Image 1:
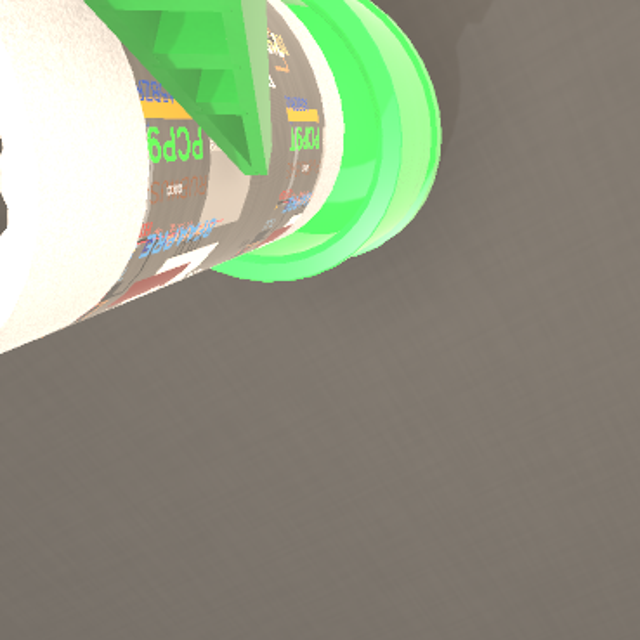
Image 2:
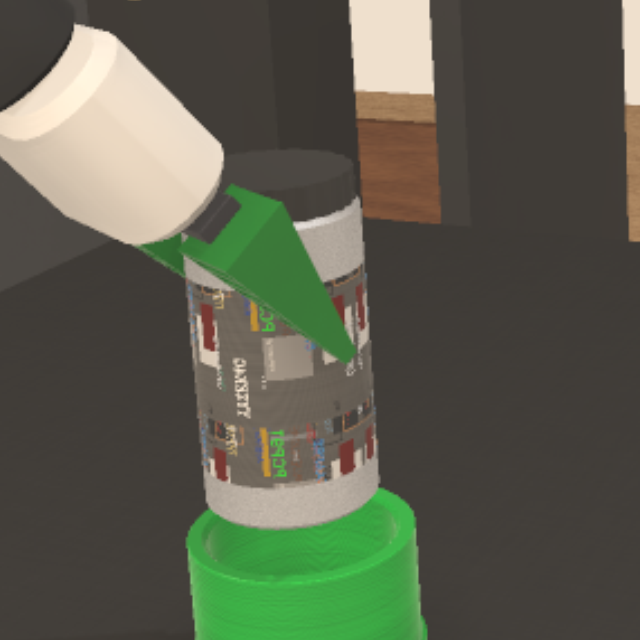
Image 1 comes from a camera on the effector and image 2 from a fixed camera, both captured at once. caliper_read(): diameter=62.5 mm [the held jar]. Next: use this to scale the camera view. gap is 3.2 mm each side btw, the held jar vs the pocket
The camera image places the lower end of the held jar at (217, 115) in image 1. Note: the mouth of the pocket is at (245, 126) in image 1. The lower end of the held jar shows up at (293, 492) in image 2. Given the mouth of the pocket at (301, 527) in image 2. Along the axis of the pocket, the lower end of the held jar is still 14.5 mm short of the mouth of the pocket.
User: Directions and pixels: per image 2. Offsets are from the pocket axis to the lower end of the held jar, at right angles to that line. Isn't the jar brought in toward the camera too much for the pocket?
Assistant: Yes
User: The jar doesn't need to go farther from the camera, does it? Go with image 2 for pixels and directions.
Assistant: Yes, it does.
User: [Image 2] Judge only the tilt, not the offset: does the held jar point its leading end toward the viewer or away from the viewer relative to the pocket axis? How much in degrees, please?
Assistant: 0°
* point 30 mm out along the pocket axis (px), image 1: (187, 126)
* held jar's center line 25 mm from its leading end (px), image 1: (162, 114)
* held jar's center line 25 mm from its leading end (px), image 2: (288, 428)
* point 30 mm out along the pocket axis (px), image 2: (295, 451)
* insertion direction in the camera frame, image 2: [0.05, 0.97, 0.23]
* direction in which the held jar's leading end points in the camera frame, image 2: [0.05, 0.97, 0.23]
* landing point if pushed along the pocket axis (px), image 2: (296, 529)
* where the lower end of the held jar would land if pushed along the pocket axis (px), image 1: (243, 116)
